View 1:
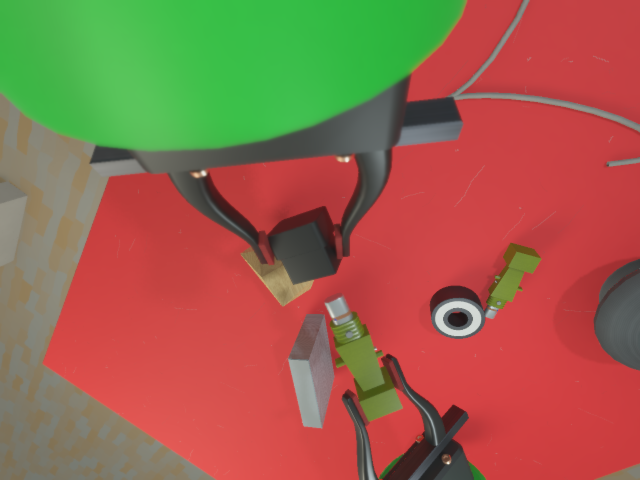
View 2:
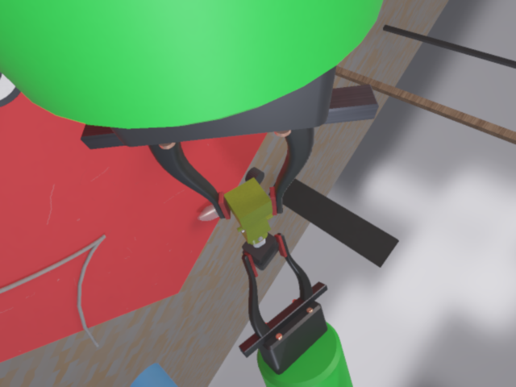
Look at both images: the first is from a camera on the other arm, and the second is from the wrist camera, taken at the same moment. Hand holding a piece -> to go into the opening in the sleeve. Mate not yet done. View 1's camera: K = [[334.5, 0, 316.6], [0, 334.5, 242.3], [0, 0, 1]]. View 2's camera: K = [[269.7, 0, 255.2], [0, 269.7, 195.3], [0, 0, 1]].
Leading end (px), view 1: (333, 297)
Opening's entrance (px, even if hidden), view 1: (318, 269)
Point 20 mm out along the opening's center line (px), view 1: (335, 306)
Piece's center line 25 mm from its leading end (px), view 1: (353, 342)
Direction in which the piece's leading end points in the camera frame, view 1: [-0.39, -0.87, -0.31]
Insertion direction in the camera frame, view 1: [-0.39, -0.87, -0.31]
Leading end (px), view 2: (259, 242)
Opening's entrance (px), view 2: (258, 242)
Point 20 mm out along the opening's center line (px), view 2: (256, 232)
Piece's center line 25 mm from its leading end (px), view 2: (255, 228)
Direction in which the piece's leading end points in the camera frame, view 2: [0.10, 0.49, 0.87]
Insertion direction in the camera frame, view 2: [0.10, 0.49, 0.87]
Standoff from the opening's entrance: 13.0 mm
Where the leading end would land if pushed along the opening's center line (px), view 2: (260, 248)
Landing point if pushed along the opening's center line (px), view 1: (321, 272)

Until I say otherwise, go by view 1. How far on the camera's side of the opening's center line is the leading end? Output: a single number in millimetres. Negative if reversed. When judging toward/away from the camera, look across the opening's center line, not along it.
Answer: 4.6

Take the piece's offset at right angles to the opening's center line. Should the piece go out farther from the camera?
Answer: Yes

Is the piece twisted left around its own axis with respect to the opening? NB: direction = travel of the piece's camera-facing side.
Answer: No

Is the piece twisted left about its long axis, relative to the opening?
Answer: No

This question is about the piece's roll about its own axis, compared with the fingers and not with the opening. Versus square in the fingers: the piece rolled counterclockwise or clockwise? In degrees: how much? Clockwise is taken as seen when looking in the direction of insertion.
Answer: 29° counterclockwise

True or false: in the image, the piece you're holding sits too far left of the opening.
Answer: False

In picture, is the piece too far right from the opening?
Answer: Yes
